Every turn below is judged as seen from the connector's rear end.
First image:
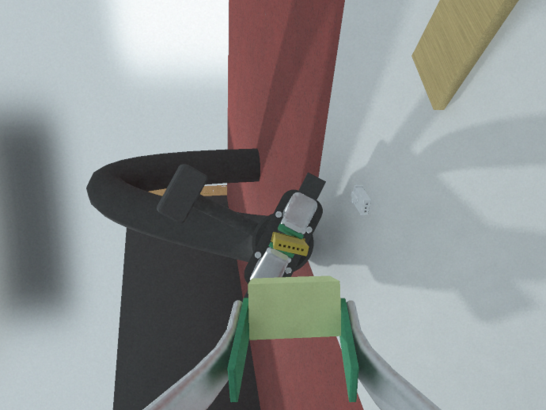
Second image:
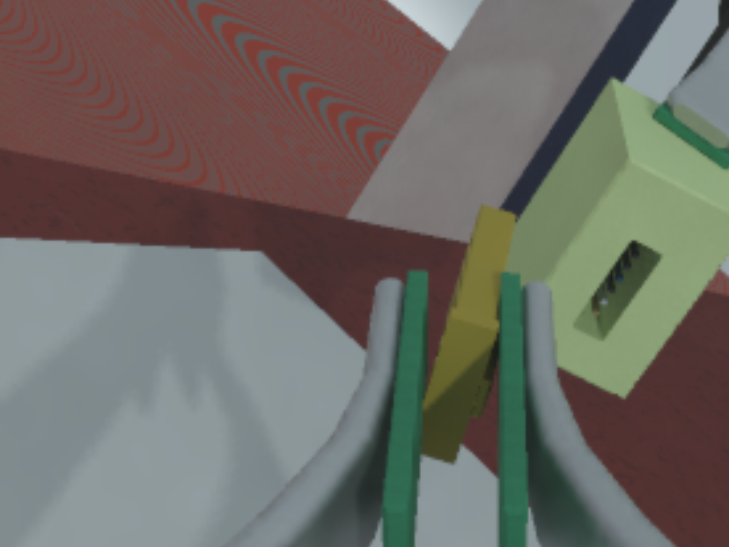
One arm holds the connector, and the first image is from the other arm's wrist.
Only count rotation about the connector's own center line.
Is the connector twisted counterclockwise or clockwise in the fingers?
clockwise
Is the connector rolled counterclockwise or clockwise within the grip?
clockwise
